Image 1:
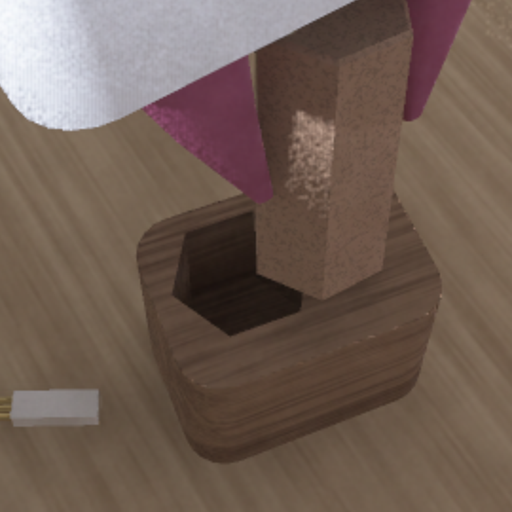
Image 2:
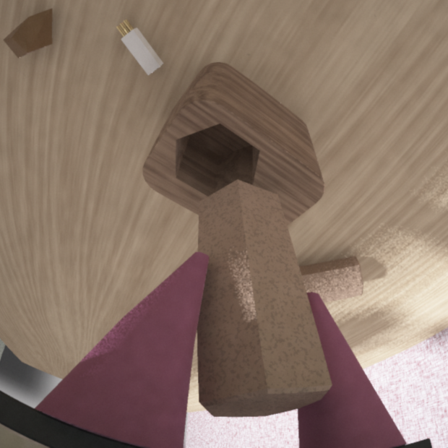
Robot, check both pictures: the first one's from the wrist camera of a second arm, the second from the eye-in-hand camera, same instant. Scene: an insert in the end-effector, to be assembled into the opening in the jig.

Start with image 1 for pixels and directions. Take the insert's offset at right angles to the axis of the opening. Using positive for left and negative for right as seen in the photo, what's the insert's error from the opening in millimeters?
-19.7 mm

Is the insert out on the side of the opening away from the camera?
Yes

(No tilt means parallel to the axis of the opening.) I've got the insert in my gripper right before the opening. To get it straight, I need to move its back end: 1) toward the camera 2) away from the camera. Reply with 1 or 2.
1

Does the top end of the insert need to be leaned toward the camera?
Yes

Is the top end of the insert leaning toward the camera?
No

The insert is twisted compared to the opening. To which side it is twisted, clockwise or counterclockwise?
Counterclockwise

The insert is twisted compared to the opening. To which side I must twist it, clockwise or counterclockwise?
Clockwise
